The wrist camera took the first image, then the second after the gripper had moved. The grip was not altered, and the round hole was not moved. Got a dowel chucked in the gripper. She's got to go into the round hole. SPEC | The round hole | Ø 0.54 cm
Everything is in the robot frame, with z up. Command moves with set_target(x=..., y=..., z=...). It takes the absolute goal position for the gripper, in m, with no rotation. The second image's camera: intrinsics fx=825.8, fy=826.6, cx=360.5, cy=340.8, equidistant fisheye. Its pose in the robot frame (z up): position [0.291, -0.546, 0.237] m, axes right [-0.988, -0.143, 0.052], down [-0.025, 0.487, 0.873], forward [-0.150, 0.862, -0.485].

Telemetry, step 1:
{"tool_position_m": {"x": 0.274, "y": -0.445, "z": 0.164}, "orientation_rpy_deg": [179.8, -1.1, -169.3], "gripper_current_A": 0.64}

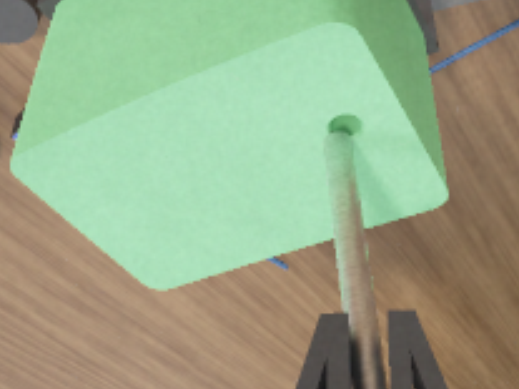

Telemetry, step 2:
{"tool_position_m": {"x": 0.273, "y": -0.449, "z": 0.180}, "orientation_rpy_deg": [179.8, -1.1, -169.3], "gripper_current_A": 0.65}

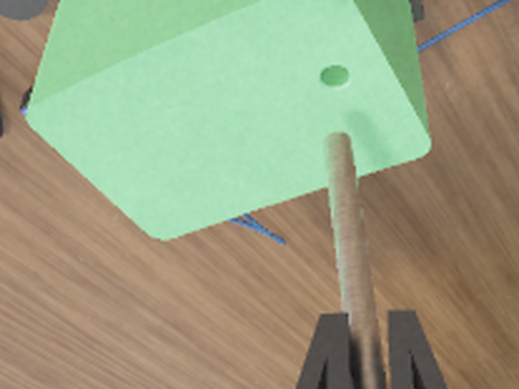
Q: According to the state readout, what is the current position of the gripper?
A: {"x": 0.273, "y": -0.449, "z": 0.180}

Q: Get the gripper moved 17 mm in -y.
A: set_target(x=0.273, y=-0.466, z=0.180)
